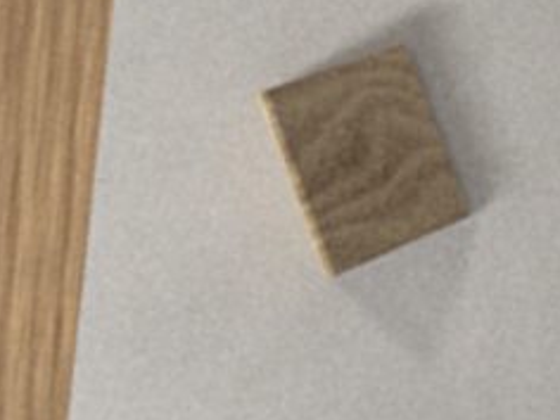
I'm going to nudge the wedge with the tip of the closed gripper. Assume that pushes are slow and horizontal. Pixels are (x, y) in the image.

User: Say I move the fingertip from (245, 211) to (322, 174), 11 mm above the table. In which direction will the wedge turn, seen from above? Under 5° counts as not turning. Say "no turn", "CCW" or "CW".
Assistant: no turn
